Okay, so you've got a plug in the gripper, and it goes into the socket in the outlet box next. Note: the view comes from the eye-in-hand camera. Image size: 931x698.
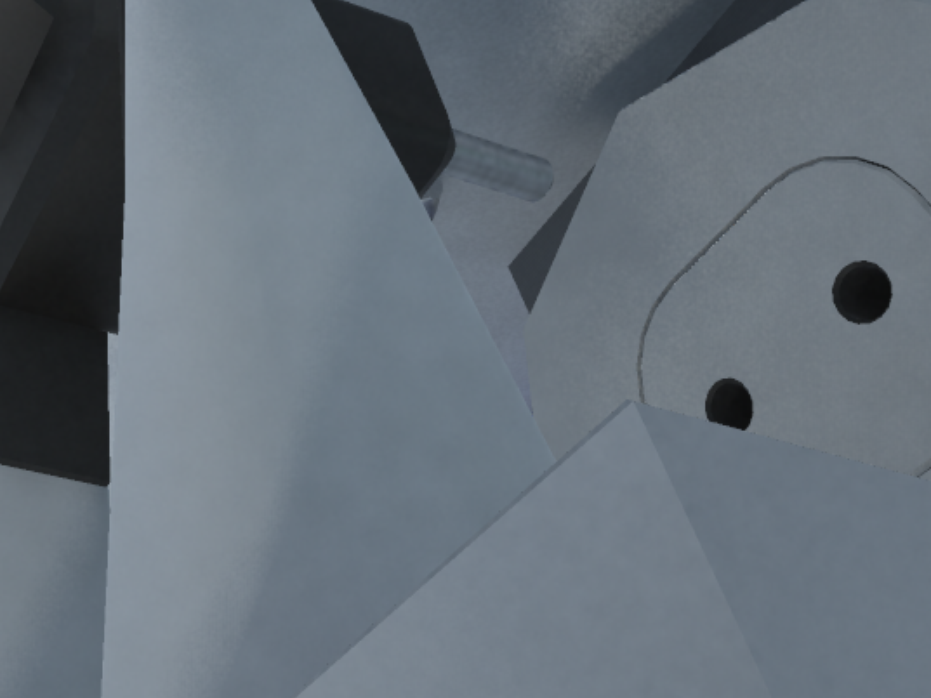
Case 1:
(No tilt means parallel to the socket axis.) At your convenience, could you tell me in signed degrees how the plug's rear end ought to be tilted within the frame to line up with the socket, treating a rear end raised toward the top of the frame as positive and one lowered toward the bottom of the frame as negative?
-2°
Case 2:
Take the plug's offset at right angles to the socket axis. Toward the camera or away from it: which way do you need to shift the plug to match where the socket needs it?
Toward
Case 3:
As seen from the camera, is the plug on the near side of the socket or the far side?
far
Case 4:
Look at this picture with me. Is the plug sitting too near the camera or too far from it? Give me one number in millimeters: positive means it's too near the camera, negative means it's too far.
-7.5 mm
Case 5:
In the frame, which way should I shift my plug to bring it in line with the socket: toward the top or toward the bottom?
bottom
